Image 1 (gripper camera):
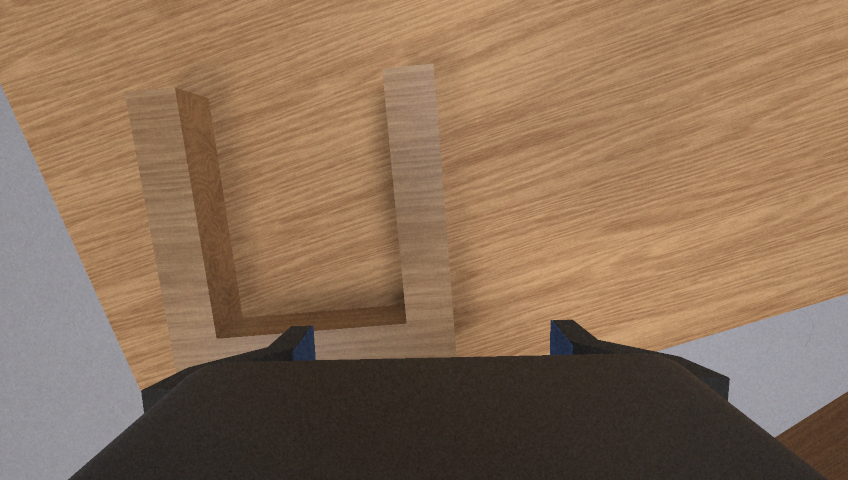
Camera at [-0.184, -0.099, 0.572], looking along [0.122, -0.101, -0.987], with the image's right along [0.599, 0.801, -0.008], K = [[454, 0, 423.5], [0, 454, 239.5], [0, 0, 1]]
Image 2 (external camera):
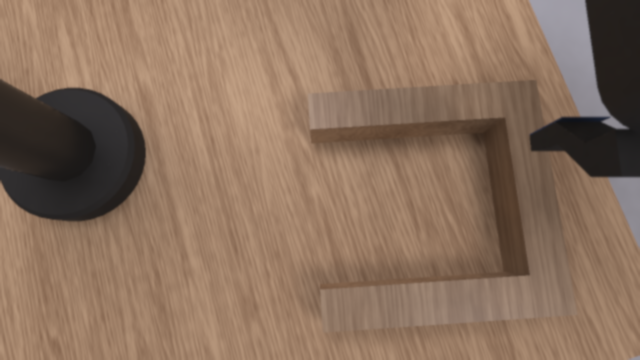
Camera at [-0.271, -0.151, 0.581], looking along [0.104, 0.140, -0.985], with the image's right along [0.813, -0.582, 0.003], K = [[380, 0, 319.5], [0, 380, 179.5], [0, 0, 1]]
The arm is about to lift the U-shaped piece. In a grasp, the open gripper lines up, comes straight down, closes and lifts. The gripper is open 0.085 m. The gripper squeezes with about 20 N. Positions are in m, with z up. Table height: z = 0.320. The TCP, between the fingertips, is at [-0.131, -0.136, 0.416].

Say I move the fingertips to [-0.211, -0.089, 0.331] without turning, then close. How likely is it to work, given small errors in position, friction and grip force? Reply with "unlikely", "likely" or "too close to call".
likely

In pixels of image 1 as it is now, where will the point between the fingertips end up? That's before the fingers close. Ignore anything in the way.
[412, 112]

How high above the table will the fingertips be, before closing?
0.011 m
